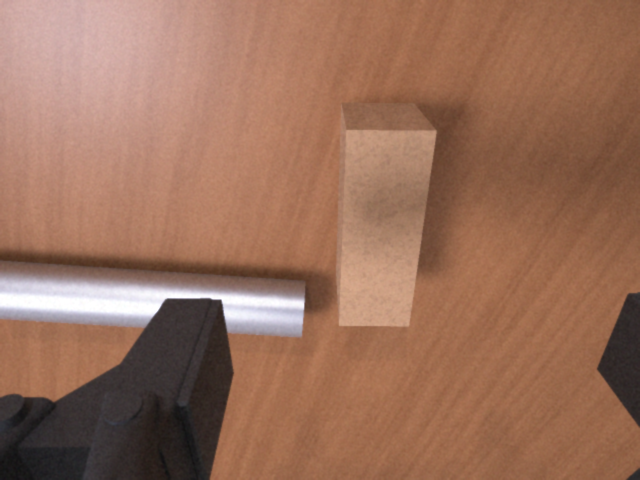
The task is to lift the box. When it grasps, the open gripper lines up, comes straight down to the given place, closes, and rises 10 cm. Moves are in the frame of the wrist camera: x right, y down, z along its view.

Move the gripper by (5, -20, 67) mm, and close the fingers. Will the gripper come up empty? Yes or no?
No

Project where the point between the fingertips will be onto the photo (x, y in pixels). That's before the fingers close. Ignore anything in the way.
(387, 235)
